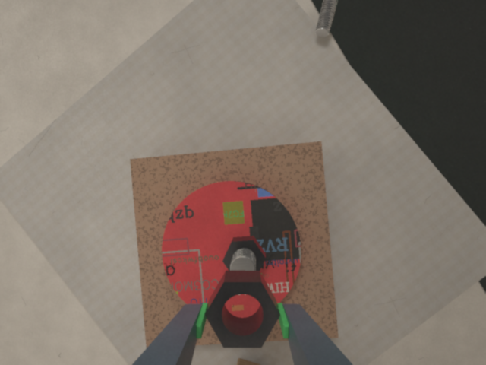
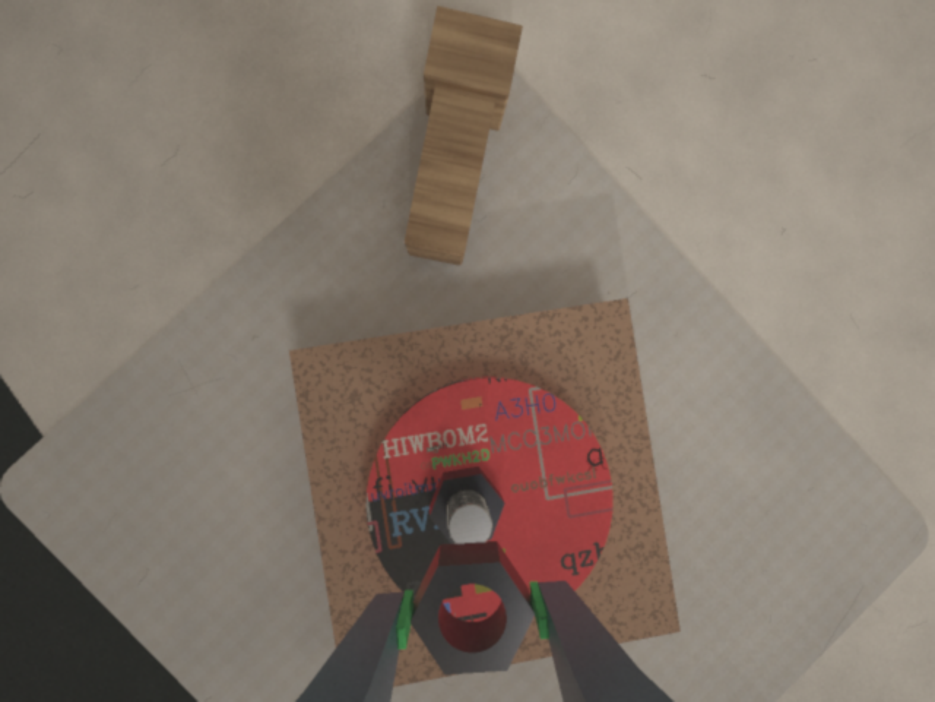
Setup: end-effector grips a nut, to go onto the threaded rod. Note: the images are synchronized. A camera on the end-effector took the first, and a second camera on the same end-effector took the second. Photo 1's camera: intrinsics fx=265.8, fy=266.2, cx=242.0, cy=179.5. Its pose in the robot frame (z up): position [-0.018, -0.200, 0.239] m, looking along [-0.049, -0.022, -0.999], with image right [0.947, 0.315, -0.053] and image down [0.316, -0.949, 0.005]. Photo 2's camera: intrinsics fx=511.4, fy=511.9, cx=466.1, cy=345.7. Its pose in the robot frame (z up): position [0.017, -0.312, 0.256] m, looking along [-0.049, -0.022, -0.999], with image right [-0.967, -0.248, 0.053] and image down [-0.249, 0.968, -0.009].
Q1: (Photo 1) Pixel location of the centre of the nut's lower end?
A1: [242, 299]

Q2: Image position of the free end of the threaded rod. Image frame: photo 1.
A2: [242, 269]

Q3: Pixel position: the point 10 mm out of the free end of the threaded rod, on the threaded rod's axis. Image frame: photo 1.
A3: [241, 275]

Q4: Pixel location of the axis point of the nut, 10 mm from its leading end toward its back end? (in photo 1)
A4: [242, 310]

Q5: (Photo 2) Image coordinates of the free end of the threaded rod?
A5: [470, 526]

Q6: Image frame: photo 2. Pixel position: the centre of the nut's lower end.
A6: [471, 591]

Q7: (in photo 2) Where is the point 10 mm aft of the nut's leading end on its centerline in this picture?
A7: [472, 610]

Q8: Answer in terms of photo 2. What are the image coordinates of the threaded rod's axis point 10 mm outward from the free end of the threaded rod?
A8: [472, 537]

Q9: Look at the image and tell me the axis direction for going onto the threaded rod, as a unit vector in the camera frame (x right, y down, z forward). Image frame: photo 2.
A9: [-0.05, 0.01, 1.00]

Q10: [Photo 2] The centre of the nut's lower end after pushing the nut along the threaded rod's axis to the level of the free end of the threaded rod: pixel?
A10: [463, 531]

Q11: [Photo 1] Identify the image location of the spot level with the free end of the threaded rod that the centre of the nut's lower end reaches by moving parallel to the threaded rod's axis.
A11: [246, 266]

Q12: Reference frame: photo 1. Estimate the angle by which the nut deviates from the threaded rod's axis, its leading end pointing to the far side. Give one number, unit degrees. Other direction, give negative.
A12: 1

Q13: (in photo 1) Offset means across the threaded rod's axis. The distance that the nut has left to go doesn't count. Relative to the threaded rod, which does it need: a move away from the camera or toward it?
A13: away

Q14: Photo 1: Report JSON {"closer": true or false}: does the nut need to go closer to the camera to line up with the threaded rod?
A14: {"closer": false}

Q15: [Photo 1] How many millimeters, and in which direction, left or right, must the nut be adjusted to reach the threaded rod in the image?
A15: 2.1 mm, left

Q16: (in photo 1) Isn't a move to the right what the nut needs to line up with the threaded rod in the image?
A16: No
